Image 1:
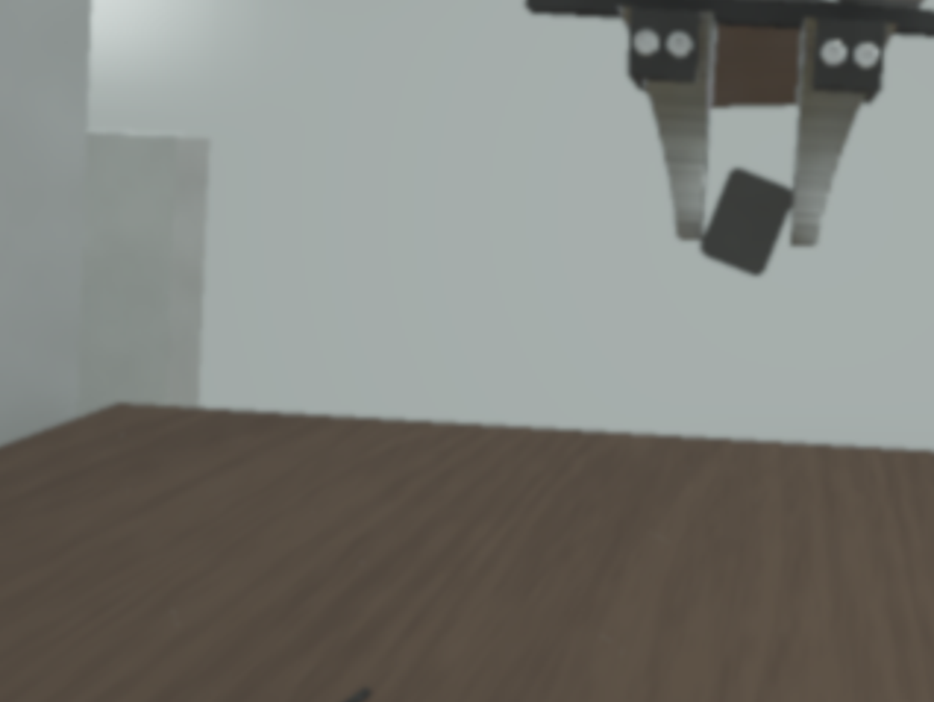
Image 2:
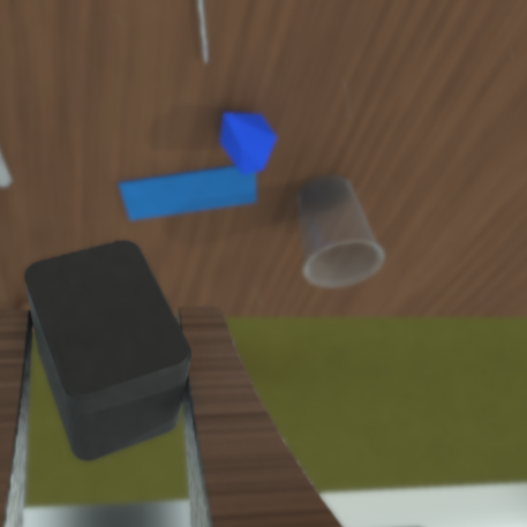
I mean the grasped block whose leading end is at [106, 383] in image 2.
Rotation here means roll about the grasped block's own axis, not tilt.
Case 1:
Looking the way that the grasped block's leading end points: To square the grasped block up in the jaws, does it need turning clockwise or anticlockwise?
Clockwise
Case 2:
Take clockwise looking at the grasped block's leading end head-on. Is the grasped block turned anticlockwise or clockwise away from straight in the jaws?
Clockwise
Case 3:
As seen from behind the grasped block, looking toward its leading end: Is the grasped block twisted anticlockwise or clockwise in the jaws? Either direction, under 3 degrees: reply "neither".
Anticlockwise
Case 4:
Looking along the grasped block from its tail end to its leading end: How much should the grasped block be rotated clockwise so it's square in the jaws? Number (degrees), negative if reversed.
19
